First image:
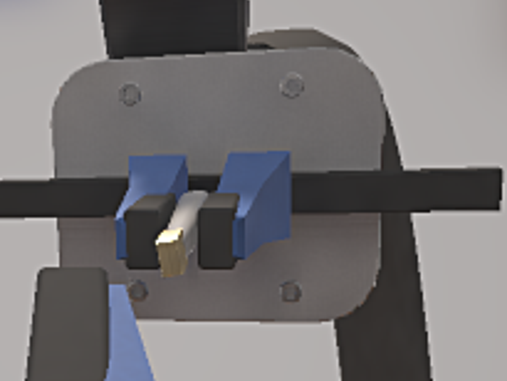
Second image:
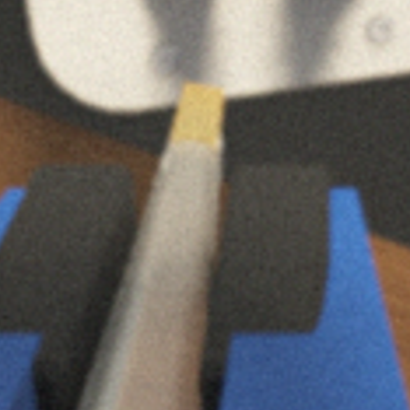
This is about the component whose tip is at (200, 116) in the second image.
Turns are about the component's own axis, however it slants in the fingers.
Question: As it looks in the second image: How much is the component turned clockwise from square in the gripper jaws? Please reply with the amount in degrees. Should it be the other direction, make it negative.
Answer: +9
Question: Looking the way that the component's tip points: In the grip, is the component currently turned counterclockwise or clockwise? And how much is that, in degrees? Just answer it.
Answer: 9 deg clockwise
